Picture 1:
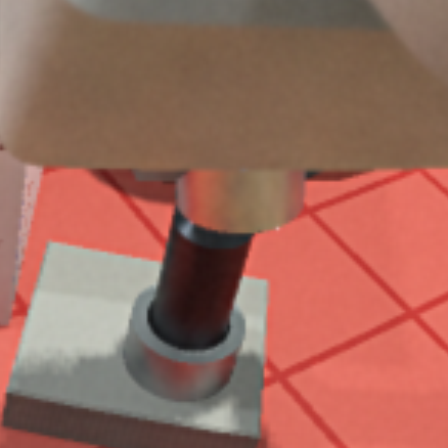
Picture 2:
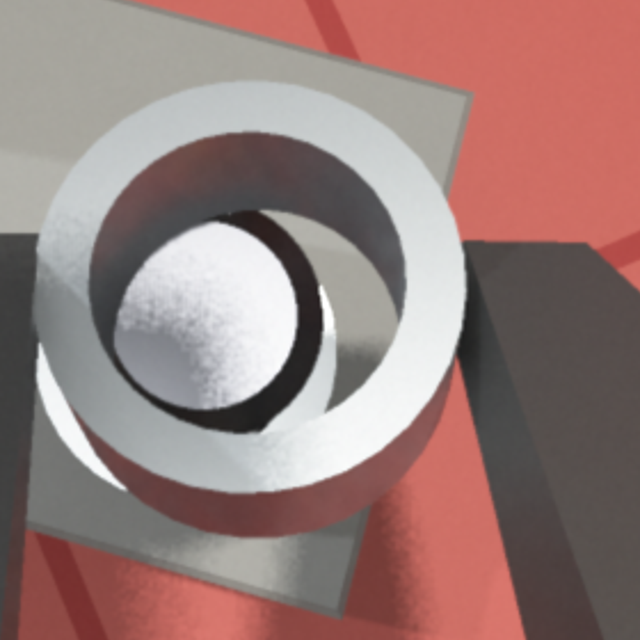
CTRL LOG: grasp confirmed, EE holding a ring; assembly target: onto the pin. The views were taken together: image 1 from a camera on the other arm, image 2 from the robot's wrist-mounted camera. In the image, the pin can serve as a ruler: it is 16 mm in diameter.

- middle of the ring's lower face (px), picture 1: [239, 200]
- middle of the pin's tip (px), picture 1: [216, 212]
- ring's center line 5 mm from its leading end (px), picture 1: [240, 177]
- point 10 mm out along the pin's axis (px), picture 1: [226, 172]
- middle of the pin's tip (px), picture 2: [202, 314]
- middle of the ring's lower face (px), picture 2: [256, 344]
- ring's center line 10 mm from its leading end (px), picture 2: [248, 294]
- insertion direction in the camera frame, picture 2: [0.02, 0.18, 0.98]
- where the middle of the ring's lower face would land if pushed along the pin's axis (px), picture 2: [250, 350]
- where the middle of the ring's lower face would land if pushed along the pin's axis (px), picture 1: [234, 220]

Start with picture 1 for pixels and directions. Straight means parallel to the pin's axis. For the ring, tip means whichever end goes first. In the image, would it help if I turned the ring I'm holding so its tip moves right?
No

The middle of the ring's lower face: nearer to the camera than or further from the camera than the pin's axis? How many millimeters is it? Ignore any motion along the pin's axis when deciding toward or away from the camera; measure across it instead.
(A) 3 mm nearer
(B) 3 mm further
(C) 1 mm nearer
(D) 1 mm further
C

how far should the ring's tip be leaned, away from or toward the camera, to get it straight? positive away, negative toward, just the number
+9°

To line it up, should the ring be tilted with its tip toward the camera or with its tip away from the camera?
Tilt it 9° with its tip away from the camera.

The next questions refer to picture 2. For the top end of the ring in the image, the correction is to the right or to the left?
right

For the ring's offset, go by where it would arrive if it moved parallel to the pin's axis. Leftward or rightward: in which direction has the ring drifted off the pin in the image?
Rightward

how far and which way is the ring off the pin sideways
3 mm right
